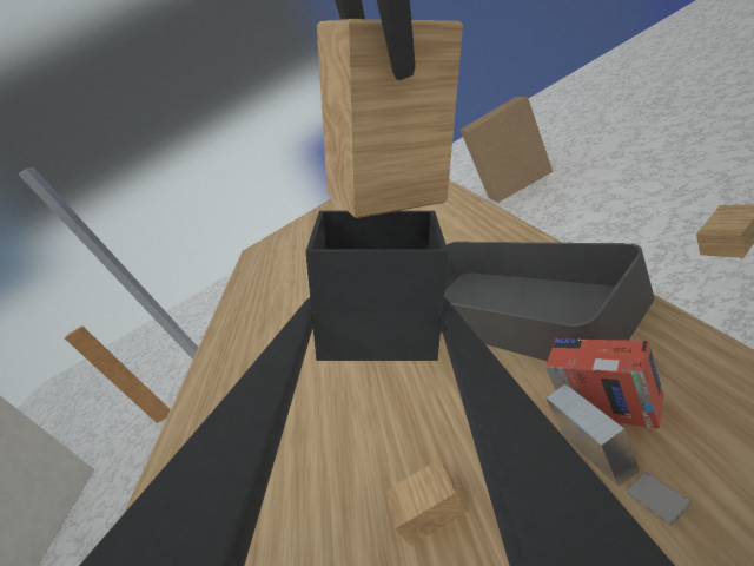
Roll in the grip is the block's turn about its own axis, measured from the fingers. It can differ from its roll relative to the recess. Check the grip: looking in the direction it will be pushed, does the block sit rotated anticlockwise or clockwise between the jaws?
It sits rotated anticlockwise between the jaws.

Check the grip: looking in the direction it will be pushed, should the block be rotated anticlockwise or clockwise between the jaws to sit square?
It should be rotated clockwise between the jaws.

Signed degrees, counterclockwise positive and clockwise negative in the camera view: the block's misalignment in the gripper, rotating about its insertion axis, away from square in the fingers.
3.4°

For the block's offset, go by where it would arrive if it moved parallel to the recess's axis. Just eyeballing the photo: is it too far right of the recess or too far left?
It's too far right.

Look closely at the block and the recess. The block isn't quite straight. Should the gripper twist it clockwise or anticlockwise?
clockwise

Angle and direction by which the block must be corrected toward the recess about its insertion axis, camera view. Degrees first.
25.5° clockwise

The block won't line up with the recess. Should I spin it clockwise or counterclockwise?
Spin it 25.5° clockwise.
